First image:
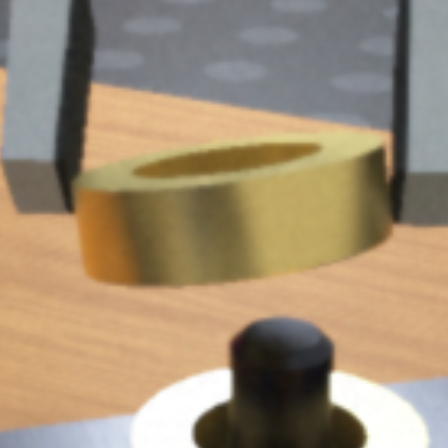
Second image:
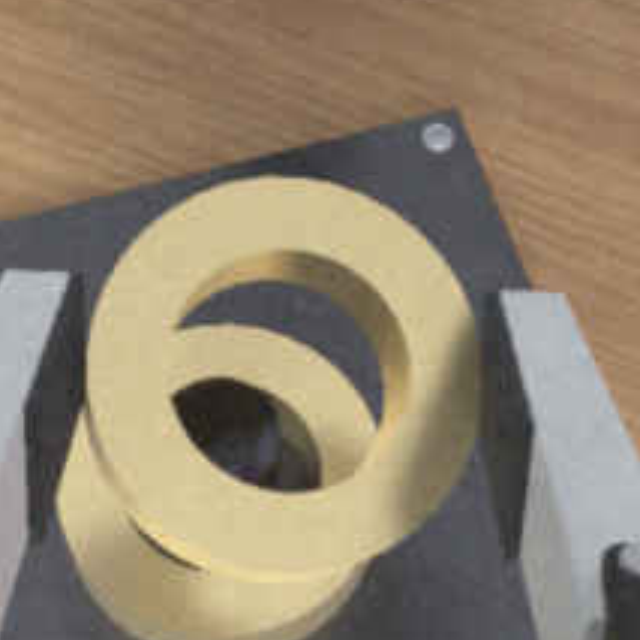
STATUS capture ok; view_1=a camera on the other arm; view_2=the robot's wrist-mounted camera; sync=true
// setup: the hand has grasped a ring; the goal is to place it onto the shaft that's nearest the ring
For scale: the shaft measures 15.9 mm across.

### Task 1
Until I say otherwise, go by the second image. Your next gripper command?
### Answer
Swing the ring's top 7.9 degrees to the left and 12.4 degrees further from the camera, pivoting on its leading end. Move the ring 6.7 mm to the left. Then push it straight on.

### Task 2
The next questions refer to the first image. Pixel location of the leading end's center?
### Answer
[238, 250]

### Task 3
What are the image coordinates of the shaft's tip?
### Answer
[281, 333]

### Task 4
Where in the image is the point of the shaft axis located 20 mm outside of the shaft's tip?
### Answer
[285, 207]

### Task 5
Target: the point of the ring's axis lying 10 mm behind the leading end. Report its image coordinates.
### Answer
[229, 182]

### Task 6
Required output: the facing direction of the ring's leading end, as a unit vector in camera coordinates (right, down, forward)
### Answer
[0.13, 0.94, 0.31]

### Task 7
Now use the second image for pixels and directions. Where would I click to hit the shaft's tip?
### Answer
[218, 427]

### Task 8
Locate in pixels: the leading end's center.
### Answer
[272, 391]

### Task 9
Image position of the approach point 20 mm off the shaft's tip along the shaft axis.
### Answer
[215, 362]

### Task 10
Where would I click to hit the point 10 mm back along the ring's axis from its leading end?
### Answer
[285, 374]

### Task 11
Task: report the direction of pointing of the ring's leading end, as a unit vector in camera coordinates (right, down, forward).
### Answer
[-0.18, 0.25, 0.95]

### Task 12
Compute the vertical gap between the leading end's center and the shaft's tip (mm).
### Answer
13.0 mm

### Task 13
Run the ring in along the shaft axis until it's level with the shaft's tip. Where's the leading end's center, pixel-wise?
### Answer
[271, 431]

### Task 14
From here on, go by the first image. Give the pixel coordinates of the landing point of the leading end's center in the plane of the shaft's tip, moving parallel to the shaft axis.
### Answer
[237, 331]

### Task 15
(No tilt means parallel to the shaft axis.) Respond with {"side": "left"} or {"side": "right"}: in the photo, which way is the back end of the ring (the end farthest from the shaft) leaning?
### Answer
{"side": "left"}
